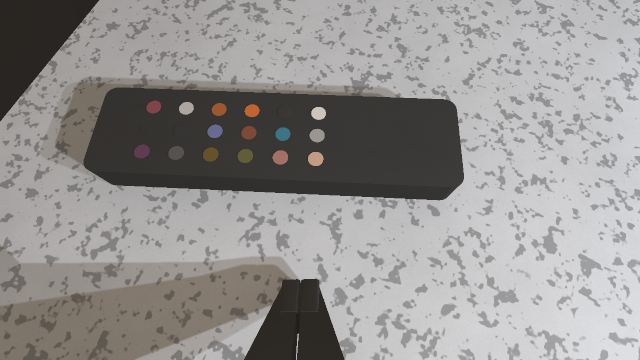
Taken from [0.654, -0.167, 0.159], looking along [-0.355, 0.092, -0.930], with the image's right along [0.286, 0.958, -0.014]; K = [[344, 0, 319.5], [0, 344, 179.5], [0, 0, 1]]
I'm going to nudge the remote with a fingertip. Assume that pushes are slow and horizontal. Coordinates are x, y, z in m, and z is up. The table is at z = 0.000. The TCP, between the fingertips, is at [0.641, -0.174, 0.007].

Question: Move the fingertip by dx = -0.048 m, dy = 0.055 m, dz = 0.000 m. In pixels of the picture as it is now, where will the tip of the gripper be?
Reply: [383, 156]

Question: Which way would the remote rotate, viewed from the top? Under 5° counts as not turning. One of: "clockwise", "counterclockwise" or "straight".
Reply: counterclockwise
